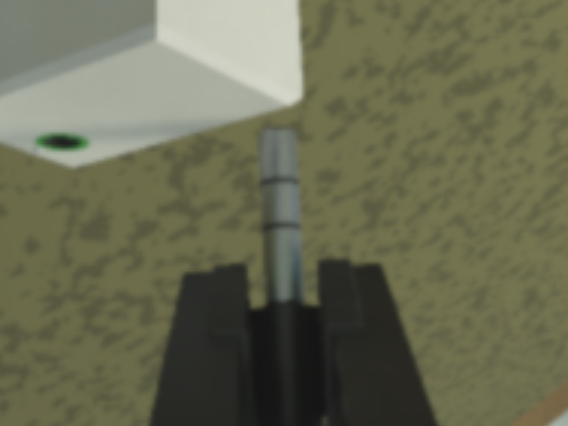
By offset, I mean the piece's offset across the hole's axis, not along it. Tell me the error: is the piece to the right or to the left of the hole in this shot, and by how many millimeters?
To the right, 36.8 millimeters
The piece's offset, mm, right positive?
36.8 mm
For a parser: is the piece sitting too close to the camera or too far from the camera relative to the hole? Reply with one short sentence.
It is too close to the camera.
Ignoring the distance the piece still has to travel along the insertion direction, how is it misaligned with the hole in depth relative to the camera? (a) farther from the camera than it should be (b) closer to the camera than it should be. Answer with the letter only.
b
